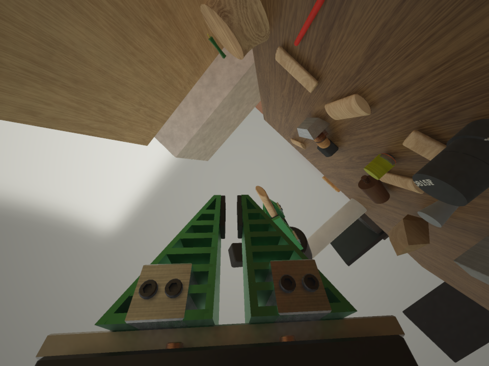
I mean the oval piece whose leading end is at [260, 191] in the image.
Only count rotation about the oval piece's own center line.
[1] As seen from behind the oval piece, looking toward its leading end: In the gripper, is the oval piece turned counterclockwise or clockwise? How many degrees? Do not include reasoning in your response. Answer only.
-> Clockwise, 11°

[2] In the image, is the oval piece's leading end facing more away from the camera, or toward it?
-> Toward
